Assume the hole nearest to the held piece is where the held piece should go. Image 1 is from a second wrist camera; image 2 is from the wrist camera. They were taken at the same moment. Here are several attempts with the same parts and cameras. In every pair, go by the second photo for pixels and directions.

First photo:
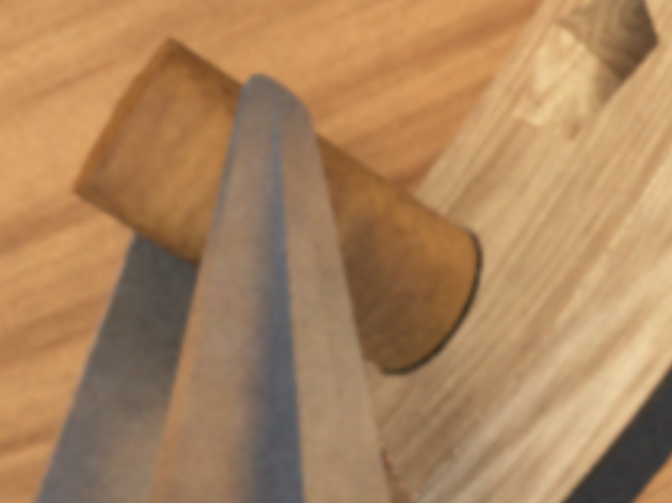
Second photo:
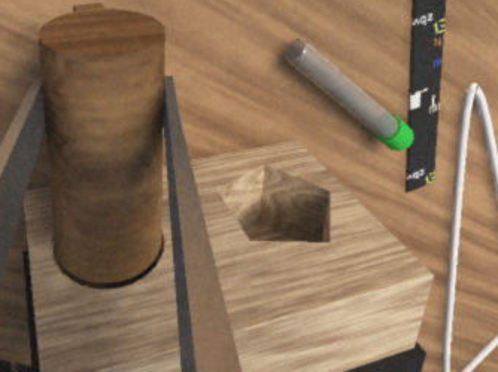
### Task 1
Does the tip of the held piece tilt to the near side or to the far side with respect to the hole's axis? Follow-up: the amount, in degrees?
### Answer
0°
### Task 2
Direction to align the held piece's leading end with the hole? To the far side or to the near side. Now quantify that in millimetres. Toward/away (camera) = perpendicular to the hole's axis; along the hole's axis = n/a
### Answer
near side, 0.2 mm
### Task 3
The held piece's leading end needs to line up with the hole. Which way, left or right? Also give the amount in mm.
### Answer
0.0 mm

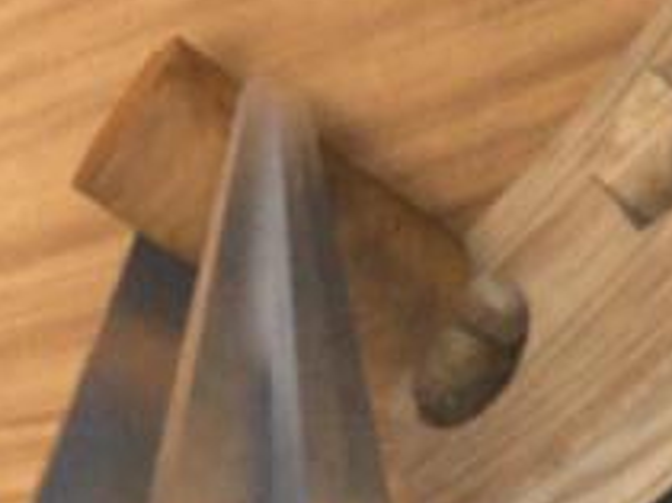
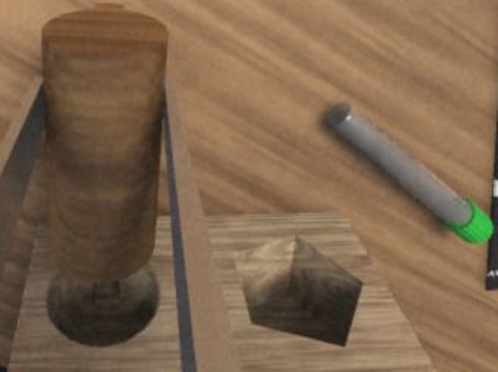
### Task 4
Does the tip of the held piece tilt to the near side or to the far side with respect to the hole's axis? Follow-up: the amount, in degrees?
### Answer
0°
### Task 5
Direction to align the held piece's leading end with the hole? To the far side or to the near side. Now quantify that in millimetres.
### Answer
near side, 8.0 mm

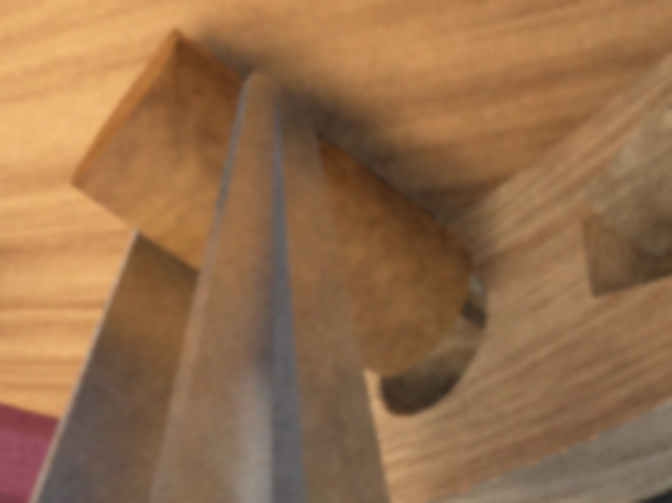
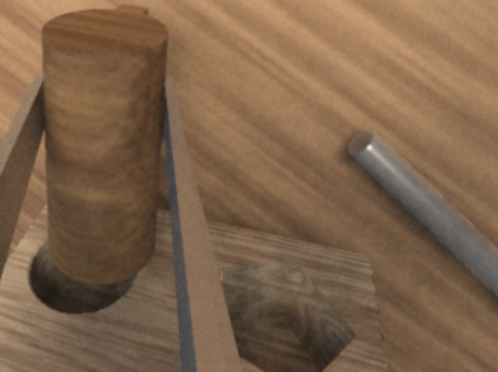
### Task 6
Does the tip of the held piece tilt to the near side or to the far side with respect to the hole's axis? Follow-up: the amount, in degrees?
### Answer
near side, 1°
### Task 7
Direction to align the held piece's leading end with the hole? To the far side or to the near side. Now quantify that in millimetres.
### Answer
far side, 1.0 mm
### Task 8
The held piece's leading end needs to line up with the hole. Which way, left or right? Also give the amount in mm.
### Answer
left, 6.0 mm

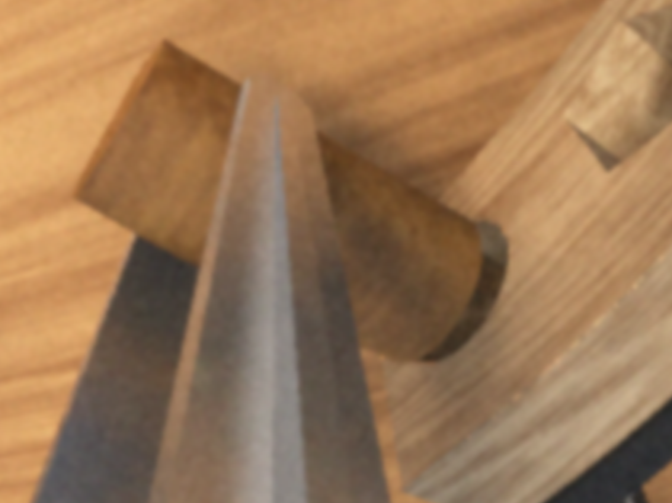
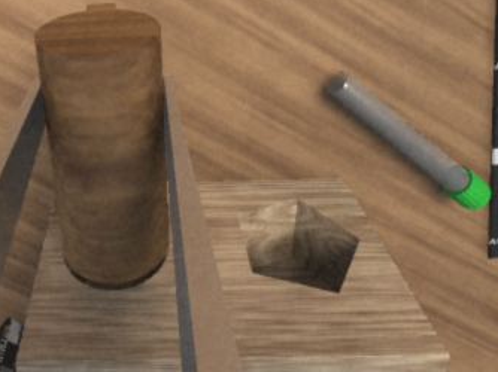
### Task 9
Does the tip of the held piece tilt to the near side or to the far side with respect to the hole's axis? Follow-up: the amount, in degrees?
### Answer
0°
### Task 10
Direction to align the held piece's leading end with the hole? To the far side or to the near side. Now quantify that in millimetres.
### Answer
far side, 6.7 mm
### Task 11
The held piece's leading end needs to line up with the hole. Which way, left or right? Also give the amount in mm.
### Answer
left, 0.3 mm

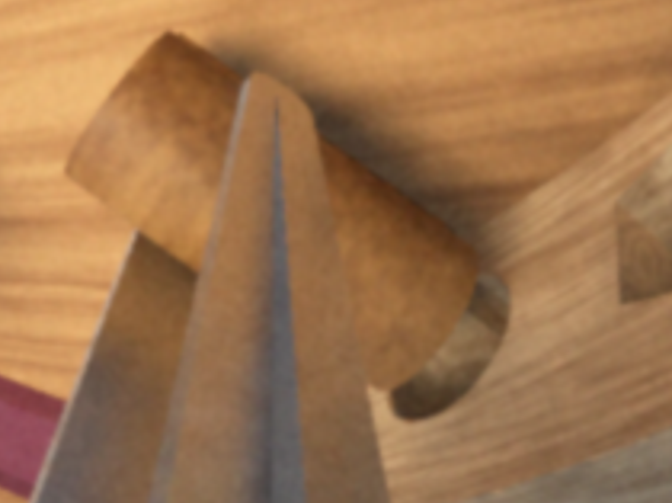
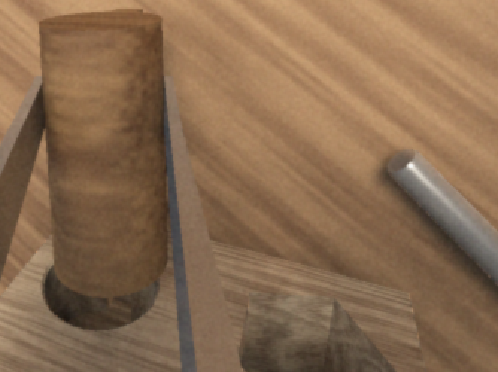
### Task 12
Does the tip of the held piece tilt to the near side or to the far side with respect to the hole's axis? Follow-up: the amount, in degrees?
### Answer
near side, 6°
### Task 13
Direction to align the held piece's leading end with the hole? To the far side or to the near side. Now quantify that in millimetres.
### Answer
far side, 1.9 mm
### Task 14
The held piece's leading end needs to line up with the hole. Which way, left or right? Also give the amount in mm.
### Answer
left, 2.7 mm

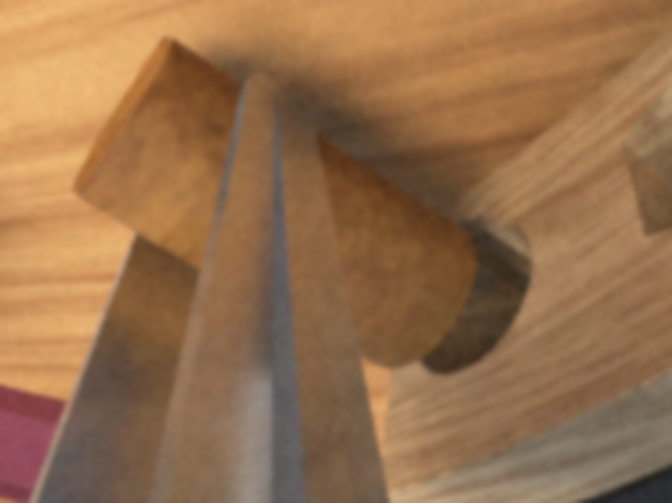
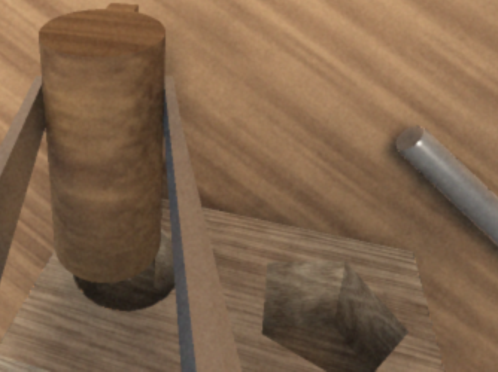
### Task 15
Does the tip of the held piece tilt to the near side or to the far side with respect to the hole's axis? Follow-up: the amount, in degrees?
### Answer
0°
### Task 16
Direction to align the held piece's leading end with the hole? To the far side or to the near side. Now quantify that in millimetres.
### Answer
near side, 1.1 mm
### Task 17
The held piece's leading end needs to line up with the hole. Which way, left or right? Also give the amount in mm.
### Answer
right, 5.9 mm
